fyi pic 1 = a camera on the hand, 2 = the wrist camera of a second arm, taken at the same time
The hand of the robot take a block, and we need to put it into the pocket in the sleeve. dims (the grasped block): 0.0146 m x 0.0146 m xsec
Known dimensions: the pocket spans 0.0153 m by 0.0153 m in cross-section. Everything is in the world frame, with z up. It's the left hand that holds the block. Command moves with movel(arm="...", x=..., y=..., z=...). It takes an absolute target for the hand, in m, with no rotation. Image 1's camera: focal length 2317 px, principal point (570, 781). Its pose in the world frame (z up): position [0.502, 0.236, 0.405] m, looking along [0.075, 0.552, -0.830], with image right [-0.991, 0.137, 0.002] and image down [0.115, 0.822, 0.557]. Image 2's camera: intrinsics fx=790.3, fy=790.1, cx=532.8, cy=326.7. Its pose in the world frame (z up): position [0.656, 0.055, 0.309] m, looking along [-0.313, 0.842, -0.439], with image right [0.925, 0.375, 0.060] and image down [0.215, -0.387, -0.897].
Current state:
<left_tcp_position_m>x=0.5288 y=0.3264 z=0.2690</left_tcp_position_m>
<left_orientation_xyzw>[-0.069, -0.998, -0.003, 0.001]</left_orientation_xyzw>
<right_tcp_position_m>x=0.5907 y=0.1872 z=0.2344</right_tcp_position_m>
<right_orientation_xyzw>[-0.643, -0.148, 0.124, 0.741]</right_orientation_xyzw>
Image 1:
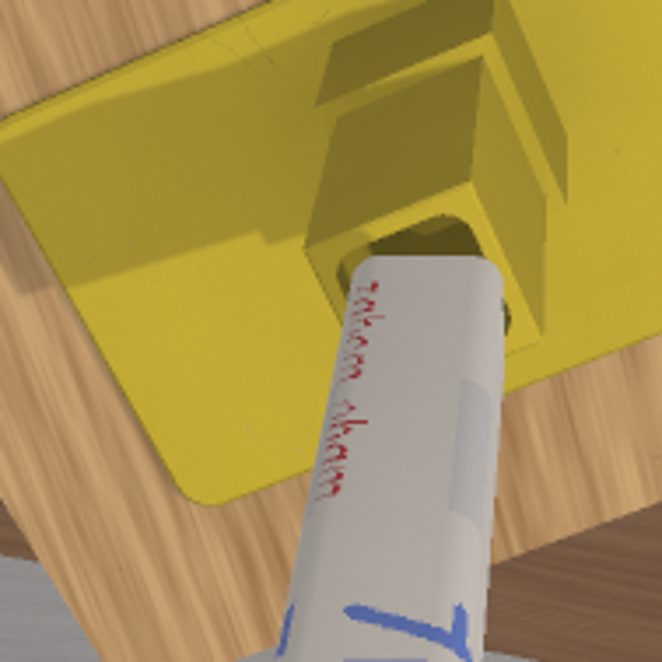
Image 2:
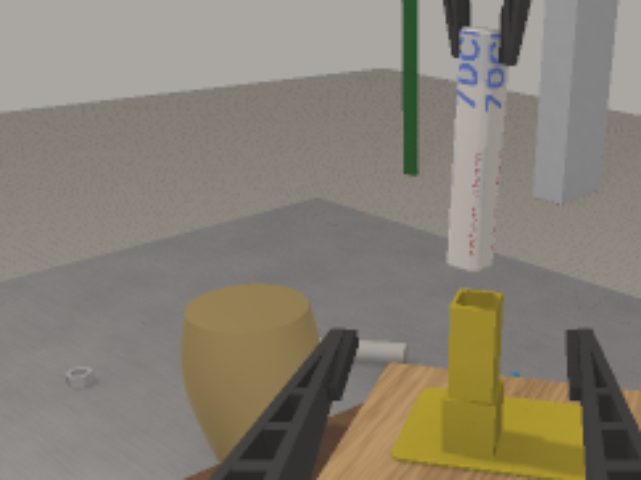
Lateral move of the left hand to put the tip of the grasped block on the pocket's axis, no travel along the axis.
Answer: movel(arm="left", x=0.5308, y=0.3302, z=0.2690)
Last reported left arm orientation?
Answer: [-0.069, -0.998, -0.003, 0.001]
